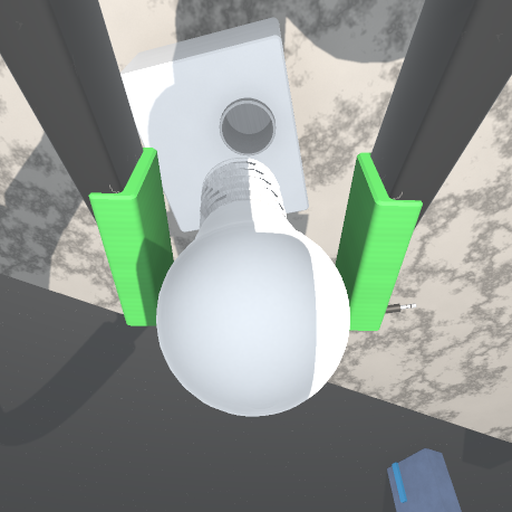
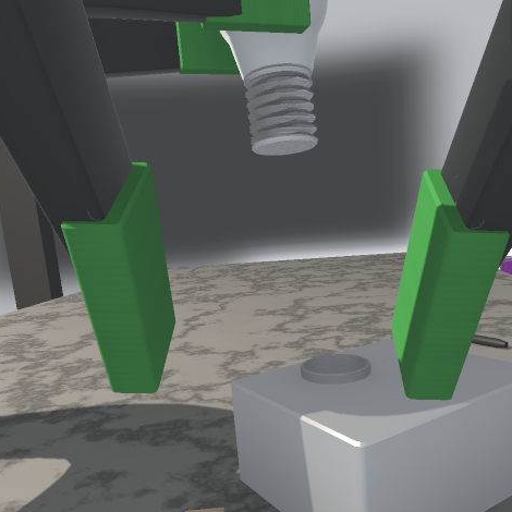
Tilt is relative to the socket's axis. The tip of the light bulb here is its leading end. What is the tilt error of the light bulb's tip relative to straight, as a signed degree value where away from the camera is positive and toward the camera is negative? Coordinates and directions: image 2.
-5°
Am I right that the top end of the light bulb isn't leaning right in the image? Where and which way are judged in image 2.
Yes
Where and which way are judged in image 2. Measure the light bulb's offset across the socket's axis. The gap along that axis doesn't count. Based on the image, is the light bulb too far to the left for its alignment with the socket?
Yes
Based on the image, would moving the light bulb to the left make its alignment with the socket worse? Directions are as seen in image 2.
Yes
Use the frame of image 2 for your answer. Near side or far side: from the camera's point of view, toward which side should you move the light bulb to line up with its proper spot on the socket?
Far side
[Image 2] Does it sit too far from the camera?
No.
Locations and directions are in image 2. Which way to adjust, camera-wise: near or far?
Far.
